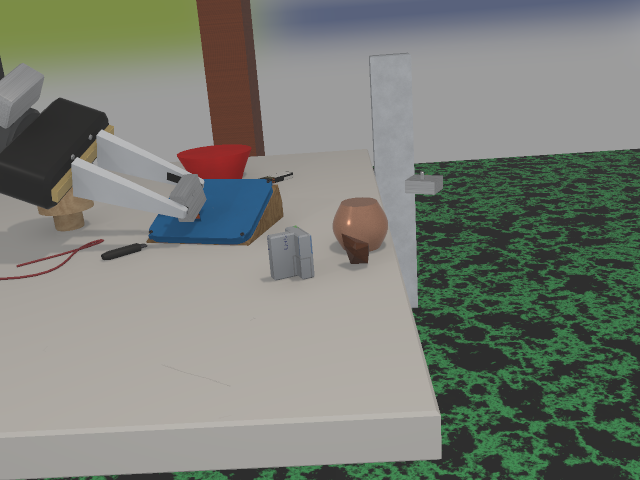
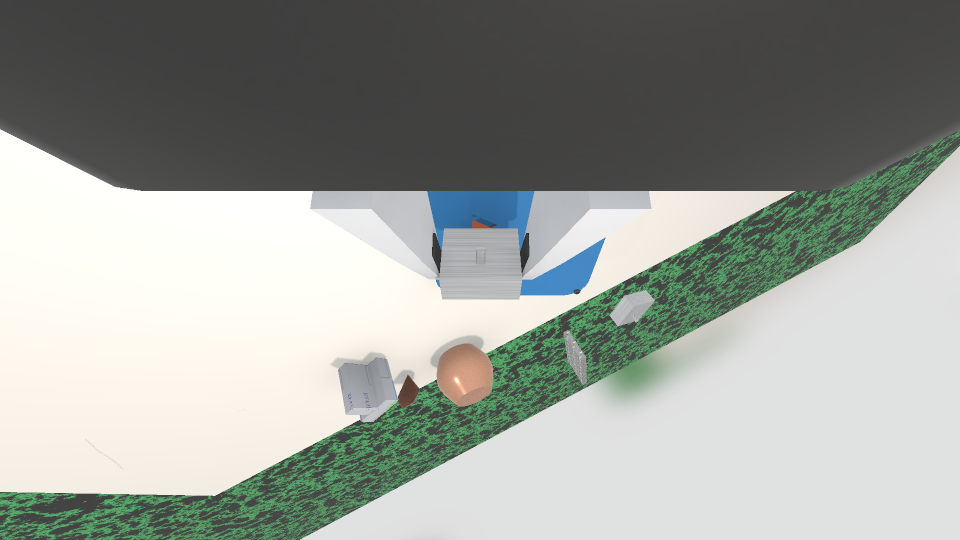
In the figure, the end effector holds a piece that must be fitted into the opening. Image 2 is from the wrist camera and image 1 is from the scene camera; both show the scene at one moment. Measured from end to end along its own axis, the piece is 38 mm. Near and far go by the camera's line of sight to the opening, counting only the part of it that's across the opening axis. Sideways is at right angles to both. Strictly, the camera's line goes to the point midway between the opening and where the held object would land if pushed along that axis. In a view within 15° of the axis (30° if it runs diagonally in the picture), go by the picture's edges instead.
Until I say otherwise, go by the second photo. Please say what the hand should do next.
It's lined up and straight, so slide it straight in.
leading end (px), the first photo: (195,215)
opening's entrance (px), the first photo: (196,218)
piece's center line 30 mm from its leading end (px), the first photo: (186,191)
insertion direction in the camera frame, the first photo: [0.18, 0.75, 0.63]
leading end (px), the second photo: (480,229)
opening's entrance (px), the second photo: (480,225)
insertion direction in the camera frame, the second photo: [0.00, -0.78, 0.63]
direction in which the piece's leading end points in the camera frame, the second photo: [0.00, -0.78, 0.63]
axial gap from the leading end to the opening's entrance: 3.5 mm
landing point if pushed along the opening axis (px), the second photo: (480,225)
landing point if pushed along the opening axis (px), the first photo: (196,218)
